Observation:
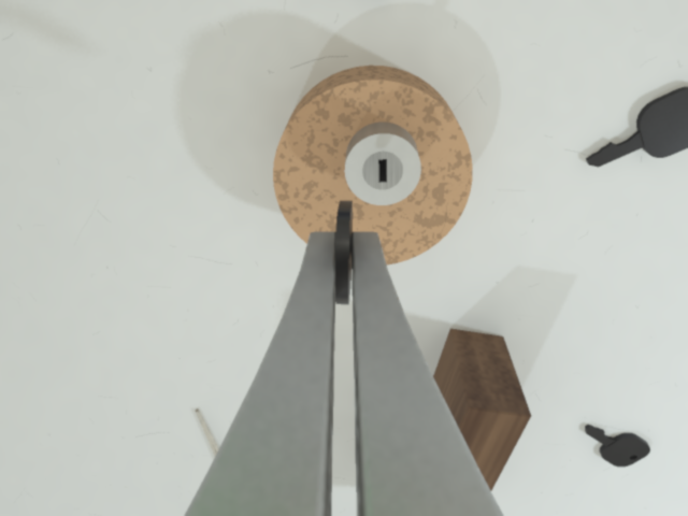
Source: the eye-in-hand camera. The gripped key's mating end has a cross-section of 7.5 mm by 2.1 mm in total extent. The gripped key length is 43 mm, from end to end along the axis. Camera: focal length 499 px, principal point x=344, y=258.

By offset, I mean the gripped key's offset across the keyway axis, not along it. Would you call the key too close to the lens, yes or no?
No

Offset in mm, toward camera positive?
-6.8 mm

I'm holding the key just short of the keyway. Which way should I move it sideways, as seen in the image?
Right.

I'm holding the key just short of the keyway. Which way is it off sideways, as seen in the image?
Left.

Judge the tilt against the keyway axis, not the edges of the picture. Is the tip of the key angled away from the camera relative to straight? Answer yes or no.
yes

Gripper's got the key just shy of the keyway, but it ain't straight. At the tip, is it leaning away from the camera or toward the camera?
Away
